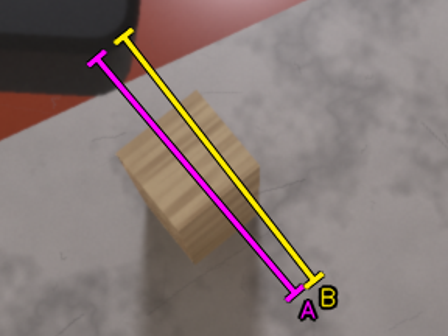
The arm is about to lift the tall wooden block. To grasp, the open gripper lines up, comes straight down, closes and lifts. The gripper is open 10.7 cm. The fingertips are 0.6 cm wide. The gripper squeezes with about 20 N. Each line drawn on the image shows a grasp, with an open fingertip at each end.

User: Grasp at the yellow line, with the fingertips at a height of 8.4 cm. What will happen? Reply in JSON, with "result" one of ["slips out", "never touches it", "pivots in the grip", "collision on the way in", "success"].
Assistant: {"result": "success"}
